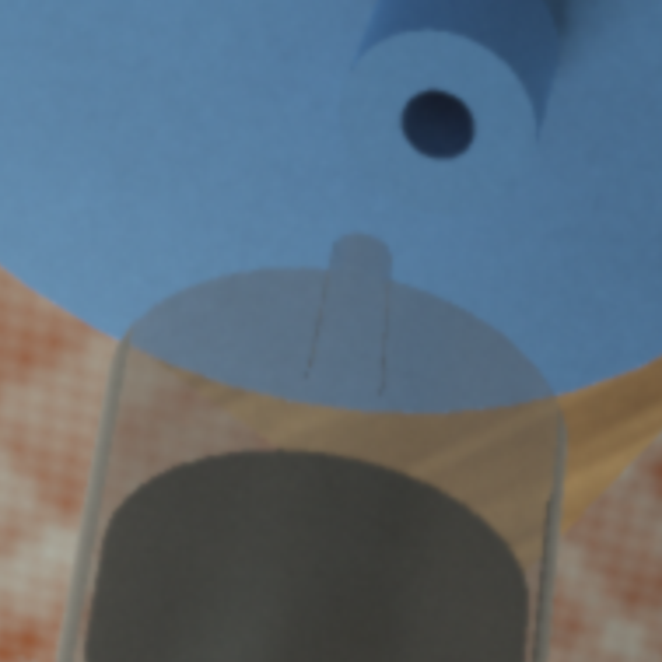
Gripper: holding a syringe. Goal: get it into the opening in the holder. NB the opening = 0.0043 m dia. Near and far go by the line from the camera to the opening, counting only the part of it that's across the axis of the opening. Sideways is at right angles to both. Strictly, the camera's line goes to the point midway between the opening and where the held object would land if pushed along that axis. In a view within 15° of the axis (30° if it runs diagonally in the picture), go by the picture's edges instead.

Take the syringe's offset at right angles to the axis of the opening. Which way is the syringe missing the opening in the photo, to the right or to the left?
It's missing it to the left.

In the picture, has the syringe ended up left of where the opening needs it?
Yes

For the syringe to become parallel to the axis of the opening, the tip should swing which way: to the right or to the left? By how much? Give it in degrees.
right, 8.4 degrees

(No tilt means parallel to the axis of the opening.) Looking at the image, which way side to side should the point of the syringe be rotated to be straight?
Right

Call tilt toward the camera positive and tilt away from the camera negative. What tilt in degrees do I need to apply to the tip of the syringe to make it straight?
-17.0°

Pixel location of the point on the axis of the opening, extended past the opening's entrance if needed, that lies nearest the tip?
(389, 273)

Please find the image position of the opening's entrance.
(438, 125)

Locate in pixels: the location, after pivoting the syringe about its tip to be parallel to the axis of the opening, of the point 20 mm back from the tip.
(291, 457)

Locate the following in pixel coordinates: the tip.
(361, 254)

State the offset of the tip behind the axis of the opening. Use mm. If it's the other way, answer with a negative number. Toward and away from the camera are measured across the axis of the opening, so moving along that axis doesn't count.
-0.5

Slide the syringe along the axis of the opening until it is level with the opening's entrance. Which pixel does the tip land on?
(413, 106)

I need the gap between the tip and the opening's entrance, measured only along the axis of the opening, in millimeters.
17.2 mm

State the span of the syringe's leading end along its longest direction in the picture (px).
60 px

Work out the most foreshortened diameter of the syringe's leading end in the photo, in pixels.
40 px

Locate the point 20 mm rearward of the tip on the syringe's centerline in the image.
(321, 557)

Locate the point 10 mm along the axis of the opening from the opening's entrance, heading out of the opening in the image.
(410, 208)

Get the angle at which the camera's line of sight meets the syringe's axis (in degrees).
48.3 degrees
